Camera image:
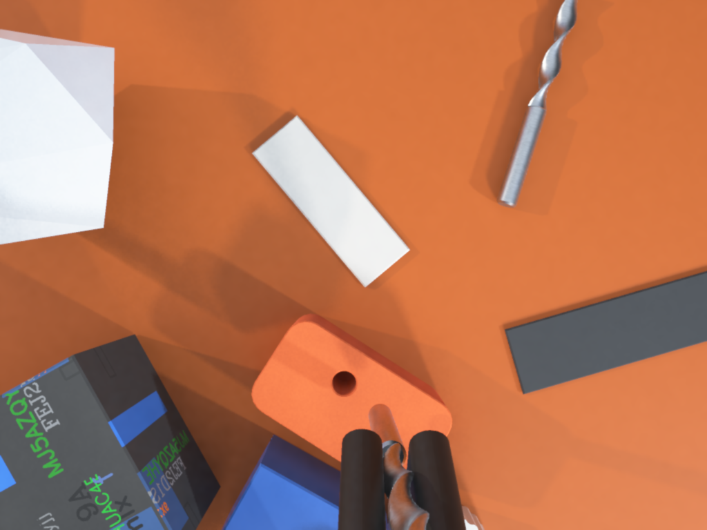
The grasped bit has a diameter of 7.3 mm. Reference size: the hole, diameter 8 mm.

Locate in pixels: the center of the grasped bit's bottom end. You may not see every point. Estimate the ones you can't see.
[379, 414]
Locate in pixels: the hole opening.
[344, 383]
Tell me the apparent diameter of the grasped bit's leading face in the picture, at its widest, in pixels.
19
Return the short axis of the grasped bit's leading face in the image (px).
19
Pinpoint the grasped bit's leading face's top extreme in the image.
[379, 405]
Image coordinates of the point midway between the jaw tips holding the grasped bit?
[394, 451]
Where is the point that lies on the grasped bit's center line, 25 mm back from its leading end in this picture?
[387, 440]
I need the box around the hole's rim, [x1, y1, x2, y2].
[331, 371, 356, 395]
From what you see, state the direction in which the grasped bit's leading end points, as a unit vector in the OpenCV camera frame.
[-0.02, 0.02, 1.00]
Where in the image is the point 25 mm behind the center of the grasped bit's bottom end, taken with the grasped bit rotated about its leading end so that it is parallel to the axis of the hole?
[385, 443]
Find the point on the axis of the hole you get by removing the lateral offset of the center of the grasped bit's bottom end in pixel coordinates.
[343, 390]
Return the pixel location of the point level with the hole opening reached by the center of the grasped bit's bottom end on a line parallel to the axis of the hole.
[378, 406]
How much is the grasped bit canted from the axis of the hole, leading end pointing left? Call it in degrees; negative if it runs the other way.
1
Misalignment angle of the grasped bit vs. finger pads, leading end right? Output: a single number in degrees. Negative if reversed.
-2
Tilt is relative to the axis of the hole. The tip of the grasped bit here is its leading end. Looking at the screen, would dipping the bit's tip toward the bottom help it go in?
No
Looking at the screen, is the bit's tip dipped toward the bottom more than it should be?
Yes
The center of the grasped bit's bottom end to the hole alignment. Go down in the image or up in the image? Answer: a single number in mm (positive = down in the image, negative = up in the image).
-7.7
